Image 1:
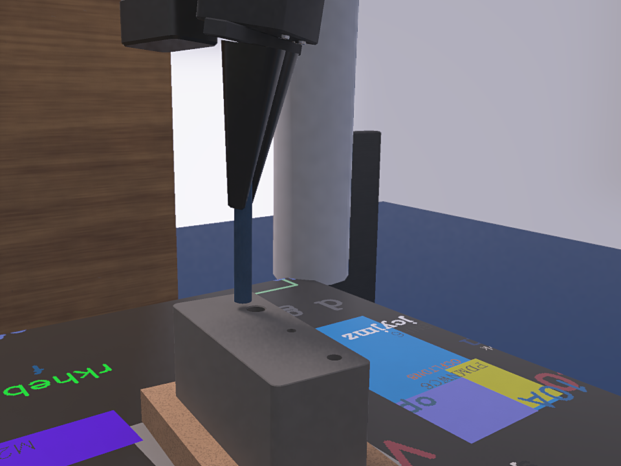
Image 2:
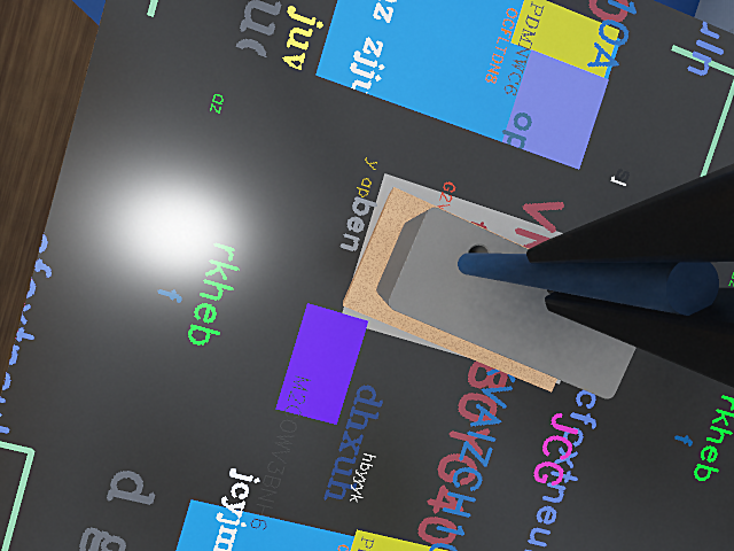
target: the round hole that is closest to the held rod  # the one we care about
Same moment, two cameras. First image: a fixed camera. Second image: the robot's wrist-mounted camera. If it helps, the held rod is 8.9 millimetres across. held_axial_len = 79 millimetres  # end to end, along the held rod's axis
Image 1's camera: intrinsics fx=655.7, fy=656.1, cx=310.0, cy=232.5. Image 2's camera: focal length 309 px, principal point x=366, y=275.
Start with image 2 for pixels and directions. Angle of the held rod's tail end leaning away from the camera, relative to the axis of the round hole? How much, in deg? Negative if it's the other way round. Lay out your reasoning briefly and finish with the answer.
Tip at x=468, y=263
50 mm back along its center line: x=555, y=272
If it were straight, that would be at x=550, y=268
The difference has a component of 5.7 px away from the camera
At about 3.93 px/mm, that's 5.7 / 3.93 = 1.5 mm
Its tail end leans asin(1.5 / 50) = 2° that way, so its tip points towards the camera
Final answer: +2
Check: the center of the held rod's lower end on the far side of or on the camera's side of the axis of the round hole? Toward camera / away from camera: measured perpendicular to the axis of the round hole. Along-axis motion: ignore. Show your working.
Image 2: tip at x=468, y=263, round hole at x=478, y=256
Image 1: tip at x=242, y=300, round hole at x=256, y=308
Let g be the gap along the axis, d the offset away from image 2's camera, and s the offset downward in image 2
s ≈ 3.2 mm
In image 2 it looks -4.0 mm out along the axis: 0.41 g + 0.91 d - 0.03 s = -4.0
In image 1 it looks 4.1 mm out along the axis: 0.95 g - 0.21 d - 0.25 s = 4.1
Solving: g = 3.8 mm, d = -6.0 mm
Final answer: camera's side
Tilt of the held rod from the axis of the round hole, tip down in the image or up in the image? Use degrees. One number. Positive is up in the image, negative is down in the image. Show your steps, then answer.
Tip at x=468, y=263
50 mm back along its center line: x=555, y=272
If it were straight, that would be at x=550, y=268
The difference has a component of 4.1 px down in the image
At about 4.13 px/mm, that's 4.1 / 4.13 = 1.0 mm
Its tail end leans asin(1.0 / 50) = 1° that way, so its tip points up in the image
Final answer: +1
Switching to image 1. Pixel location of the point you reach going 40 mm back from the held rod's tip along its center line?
x=242, y=223
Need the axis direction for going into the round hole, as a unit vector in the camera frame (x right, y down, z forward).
[-0.01, 0.98, 0.22]
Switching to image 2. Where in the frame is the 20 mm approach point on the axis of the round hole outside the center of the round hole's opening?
x=503, y=256
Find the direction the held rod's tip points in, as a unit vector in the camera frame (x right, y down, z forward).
[-0.10, -0.08, 0.99]
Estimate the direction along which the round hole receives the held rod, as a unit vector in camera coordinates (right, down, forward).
[-0.07, -0.06, 1.00]
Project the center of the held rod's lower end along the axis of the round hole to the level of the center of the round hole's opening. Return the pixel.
x=464, y=263
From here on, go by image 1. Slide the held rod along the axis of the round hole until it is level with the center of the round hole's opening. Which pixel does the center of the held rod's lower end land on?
x=243, y=307
